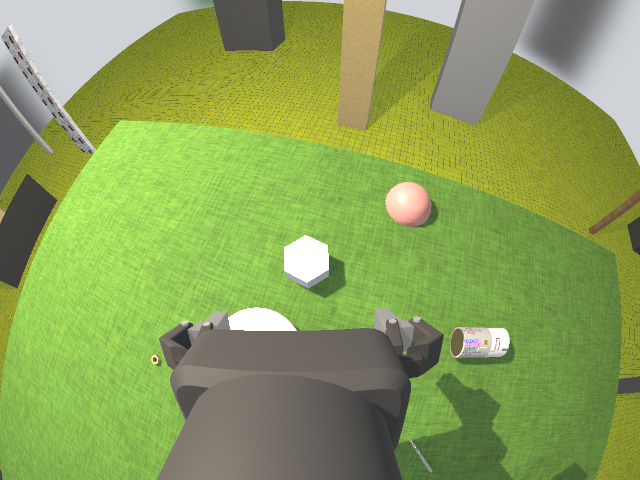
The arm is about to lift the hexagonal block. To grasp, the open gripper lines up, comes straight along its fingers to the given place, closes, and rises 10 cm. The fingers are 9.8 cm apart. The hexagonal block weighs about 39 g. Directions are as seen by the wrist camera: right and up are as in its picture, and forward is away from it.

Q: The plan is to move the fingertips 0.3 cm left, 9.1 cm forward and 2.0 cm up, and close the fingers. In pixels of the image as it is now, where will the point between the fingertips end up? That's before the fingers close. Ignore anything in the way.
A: [303, 275]

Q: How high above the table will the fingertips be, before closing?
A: 2.6 cm

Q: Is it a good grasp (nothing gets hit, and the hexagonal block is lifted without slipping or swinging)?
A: No

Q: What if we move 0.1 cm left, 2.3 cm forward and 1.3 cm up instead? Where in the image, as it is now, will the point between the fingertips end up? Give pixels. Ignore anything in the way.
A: [301, 297]

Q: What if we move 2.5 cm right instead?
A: [338, 323]

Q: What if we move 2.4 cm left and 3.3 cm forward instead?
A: [272, 309]

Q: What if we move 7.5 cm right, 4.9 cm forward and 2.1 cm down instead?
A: [391, 326]
